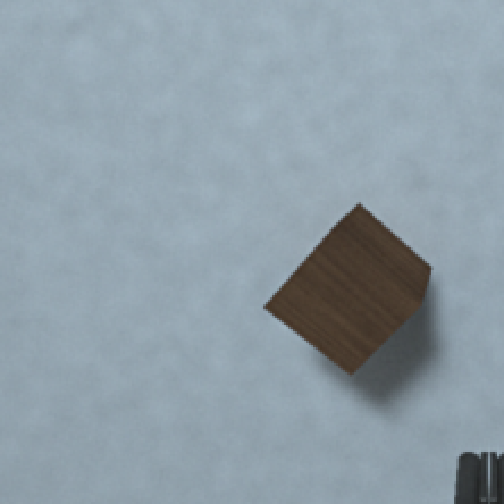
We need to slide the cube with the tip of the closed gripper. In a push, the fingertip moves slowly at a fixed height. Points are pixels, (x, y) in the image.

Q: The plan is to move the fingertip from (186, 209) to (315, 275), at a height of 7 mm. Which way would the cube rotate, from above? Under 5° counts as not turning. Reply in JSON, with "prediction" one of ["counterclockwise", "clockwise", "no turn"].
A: {"prediction": "counterclockwise"}
